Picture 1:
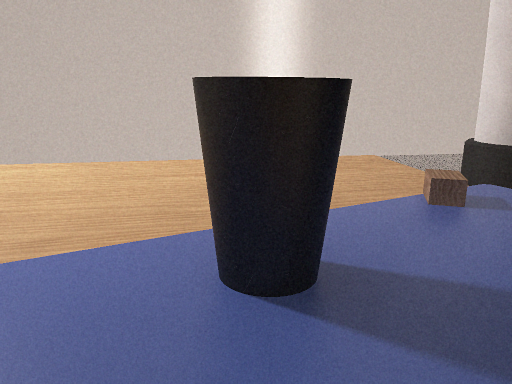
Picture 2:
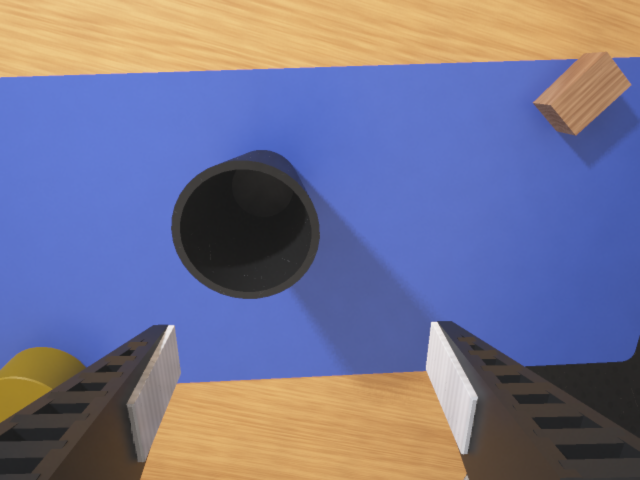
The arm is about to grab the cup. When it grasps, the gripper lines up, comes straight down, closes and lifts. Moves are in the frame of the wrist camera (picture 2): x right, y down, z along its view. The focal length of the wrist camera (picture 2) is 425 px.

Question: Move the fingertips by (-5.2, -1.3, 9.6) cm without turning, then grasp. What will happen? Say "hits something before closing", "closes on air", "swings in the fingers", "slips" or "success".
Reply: hits something before closing

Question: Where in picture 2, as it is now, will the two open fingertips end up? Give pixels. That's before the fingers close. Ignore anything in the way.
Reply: (139, 273) and (278, 272)

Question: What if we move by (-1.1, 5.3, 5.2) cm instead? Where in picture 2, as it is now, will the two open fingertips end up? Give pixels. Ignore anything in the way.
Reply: (194, 447) and (369, 443)

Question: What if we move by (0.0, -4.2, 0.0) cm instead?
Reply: (178, 197) and (428, 197)

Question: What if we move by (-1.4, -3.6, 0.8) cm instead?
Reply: (138, 220) and (374, 219)

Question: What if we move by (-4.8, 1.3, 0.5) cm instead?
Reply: (17, 388) and (260, 384)

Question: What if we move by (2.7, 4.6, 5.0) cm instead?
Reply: (287, 432) and (463, 428)

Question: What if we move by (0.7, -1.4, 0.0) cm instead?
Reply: (202, 298) and (452, 295)

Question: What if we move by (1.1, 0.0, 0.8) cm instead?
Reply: (225, 342) and (458, 338)
